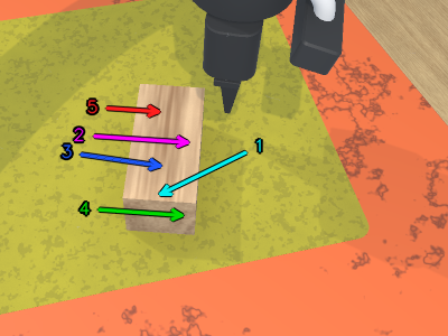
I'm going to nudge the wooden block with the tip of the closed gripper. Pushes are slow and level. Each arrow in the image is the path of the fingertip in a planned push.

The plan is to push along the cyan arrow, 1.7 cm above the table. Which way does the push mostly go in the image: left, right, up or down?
left

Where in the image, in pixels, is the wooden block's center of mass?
(166, 157)

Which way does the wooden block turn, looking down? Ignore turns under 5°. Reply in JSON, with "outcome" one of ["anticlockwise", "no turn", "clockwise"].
{"outcome": "clockwise"}
